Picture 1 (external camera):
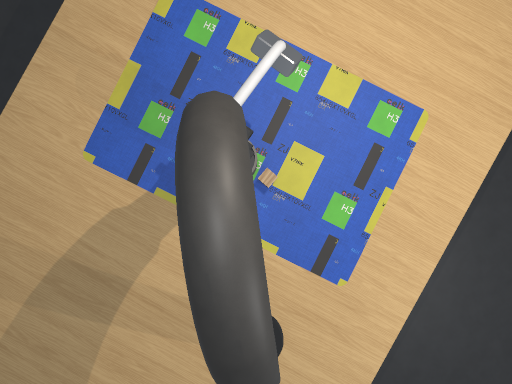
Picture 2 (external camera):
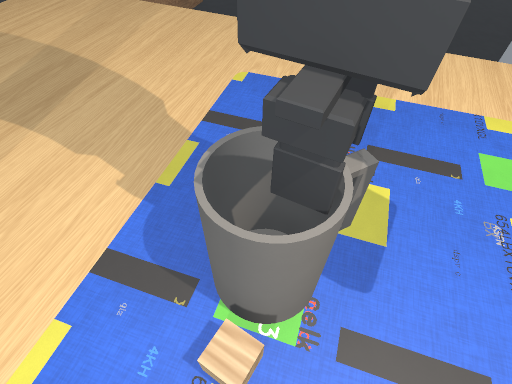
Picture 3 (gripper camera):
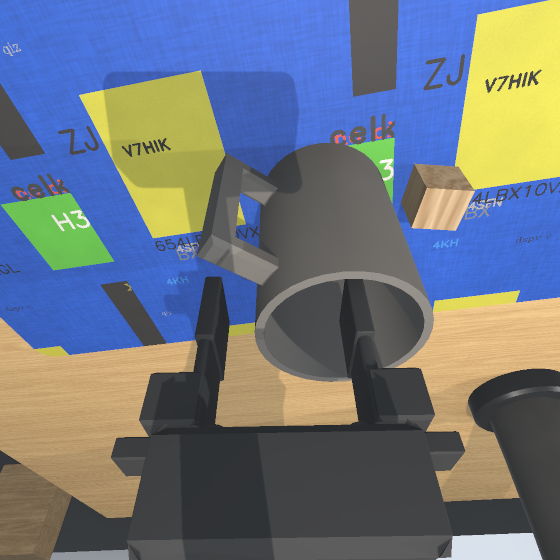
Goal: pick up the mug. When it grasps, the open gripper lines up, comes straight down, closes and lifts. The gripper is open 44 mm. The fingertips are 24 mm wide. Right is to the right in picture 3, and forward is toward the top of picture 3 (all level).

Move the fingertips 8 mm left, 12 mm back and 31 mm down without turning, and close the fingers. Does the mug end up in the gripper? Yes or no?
Yes

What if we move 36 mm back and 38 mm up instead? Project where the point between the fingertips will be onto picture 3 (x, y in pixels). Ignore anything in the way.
[284, 439]

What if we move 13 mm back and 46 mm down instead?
[282, 247]

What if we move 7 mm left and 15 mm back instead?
[267, 324]
